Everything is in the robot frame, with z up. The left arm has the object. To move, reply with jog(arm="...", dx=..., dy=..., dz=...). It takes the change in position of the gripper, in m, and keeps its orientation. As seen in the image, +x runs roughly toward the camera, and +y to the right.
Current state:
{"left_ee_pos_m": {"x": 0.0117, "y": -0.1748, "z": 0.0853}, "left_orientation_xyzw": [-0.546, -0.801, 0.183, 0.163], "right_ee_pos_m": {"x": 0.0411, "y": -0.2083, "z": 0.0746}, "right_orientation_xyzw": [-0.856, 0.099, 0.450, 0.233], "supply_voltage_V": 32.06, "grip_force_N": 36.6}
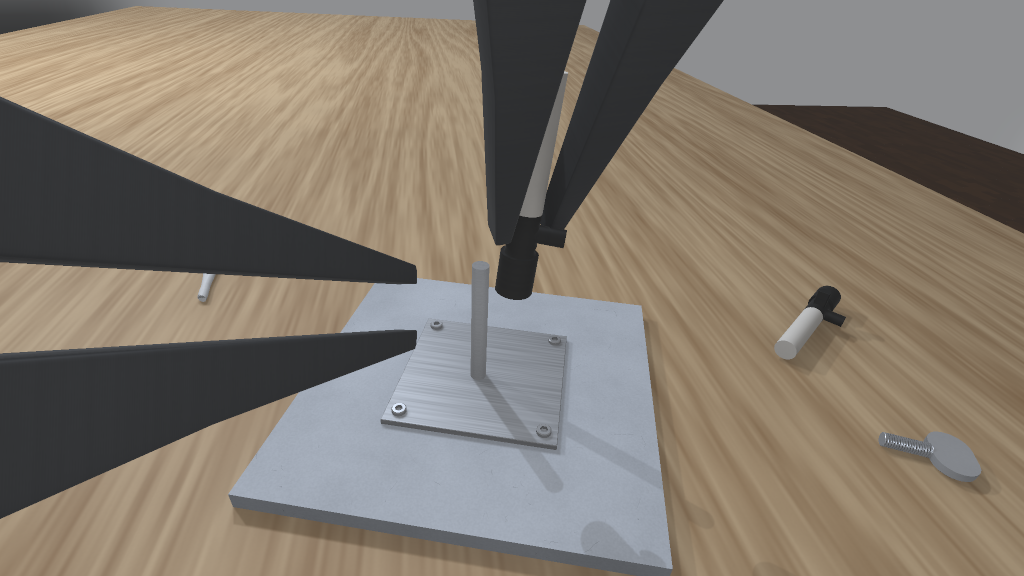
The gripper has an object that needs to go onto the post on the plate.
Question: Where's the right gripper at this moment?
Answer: {"x": 0.0411, "y": -0.2083, "z": 0.0746}
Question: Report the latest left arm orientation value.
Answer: [-0.546, -0.801, 0.183, 0.163]
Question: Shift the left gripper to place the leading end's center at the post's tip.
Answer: jog(arm="left", dx=-0.0182, dy=-0.0117, dz=-0.0013)
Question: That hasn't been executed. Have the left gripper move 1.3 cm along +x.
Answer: jog(arm="left", dx=0.0130, dy=0.0000, dz=0.0000)
